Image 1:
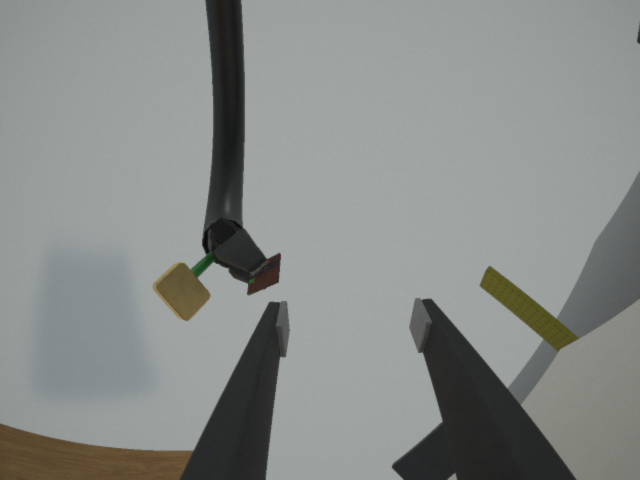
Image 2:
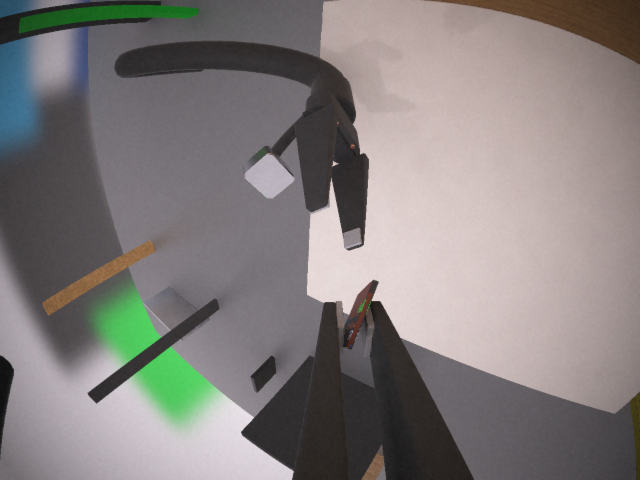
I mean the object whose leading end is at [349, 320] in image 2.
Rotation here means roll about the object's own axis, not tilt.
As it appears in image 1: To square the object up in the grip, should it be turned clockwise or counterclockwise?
Clockwise
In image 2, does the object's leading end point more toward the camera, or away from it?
Away
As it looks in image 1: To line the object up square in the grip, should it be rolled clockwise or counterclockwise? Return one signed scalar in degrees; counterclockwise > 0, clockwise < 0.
-24
